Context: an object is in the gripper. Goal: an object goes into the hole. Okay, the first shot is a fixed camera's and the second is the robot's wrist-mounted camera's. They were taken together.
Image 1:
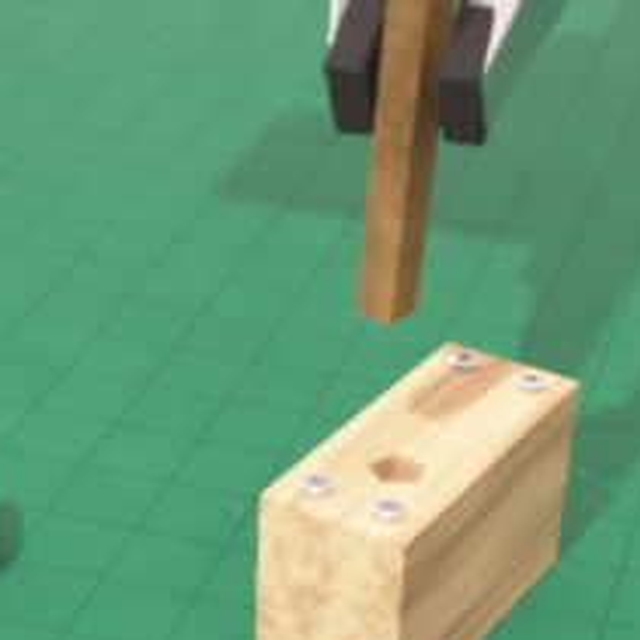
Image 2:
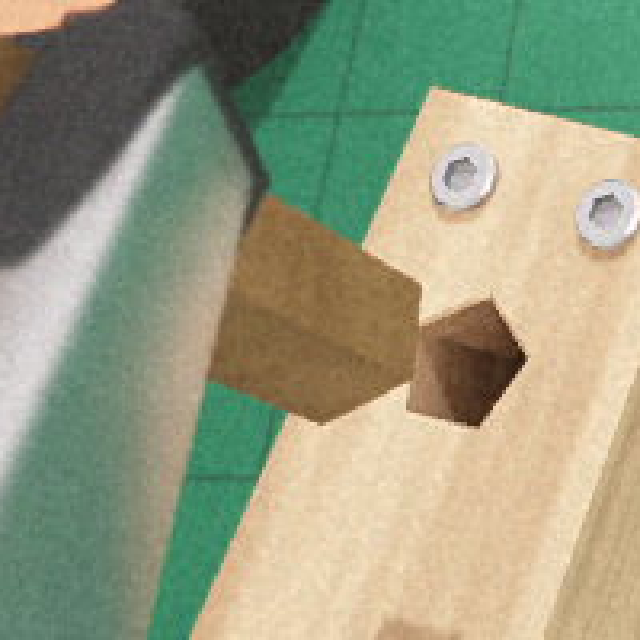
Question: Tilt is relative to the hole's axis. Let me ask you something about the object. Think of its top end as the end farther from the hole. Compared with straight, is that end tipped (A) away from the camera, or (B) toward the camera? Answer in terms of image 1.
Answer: B

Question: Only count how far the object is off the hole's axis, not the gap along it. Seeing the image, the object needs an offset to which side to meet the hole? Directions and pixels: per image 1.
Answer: The right

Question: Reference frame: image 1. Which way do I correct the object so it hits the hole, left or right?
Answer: right

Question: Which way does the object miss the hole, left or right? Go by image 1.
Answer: left

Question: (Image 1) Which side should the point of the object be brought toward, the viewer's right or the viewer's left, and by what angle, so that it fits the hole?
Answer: The viewer's right, 2°

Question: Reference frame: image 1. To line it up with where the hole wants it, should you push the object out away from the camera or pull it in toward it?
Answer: Pull in

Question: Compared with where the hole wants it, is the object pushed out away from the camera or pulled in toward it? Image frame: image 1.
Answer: Pushed out
